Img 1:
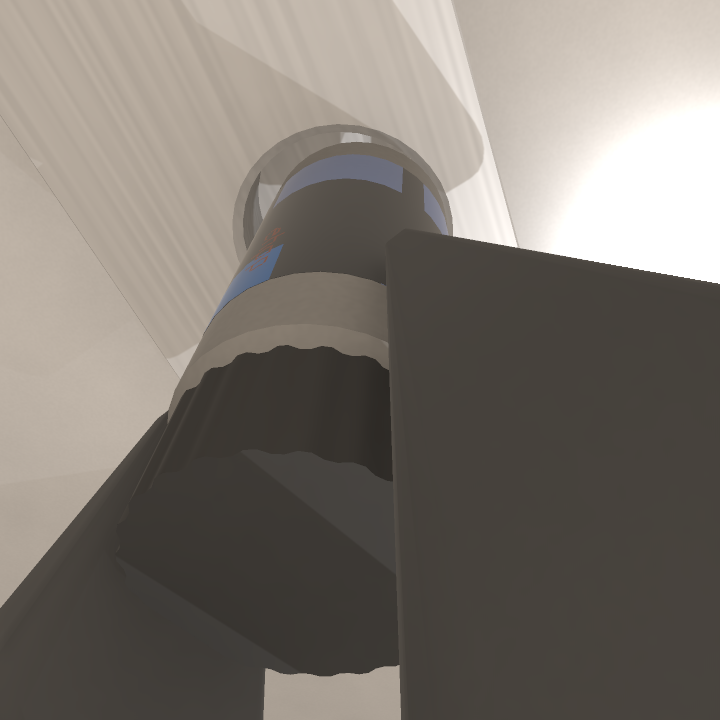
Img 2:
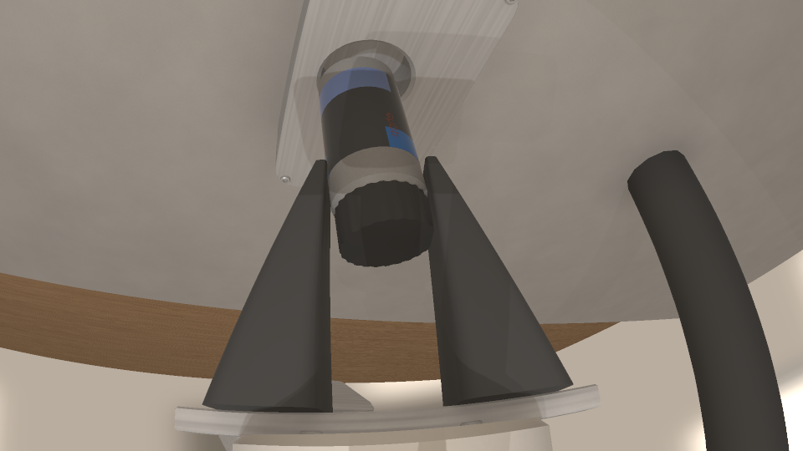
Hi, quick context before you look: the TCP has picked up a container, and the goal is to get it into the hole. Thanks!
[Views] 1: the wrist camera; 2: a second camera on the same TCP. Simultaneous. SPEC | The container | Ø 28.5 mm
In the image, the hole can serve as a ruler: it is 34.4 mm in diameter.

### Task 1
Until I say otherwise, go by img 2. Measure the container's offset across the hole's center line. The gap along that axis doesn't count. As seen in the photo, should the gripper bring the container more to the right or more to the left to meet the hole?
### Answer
It should bring it more to the right.
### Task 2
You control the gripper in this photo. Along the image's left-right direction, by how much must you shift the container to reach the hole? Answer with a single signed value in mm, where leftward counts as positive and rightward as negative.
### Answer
-4 mm
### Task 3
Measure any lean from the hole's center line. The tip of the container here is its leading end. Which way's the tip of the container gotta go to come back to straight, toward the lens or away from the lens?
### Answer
Away
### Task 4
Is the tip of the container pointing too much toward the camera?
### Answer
Yes
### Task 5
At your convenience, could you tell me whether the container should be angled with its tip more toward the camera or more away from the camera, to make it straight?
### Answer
Away
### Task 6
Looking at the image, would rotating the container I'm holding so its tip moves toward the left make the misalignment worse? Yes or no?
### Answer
Yes
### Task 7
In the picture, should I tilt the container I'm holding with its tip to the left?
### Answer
No
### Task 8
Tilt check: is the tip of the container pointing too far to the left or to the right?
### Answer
left
